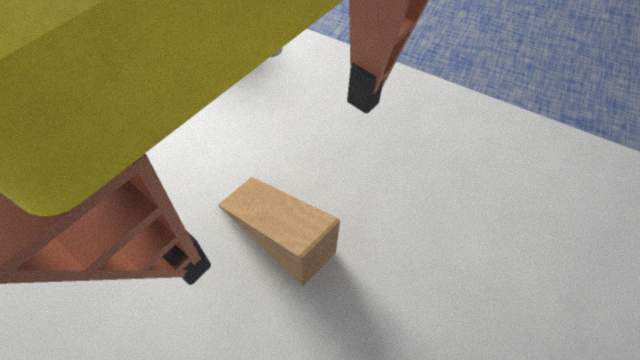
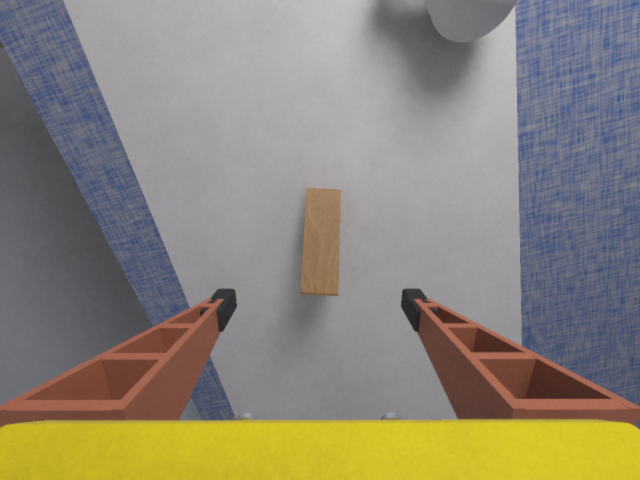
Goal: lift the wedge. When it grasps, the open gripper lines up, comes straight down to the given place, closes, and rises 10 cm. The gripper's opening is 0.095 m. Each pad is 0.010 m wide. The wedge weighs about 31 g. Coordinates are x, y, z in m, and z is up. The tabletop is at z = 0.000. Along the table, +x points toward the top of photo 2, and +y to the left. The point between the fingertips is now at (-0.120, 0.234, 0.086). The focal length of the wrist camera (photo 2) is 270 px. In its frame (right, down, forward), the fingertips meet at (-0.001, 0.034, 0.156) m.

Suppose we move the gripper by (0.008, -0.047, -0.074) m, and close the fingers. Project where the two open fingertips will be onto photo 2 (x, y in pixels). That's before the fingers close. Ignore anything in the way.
(317, 245) and (432, 245)

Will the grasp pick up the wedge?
No

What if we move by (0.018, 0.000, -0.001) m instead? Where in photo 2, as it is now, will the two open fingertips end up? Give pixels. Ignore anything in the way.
(233, 269) and (403, 269)

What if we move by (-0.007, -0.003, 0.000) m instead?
(242, 308) and (405, 308)
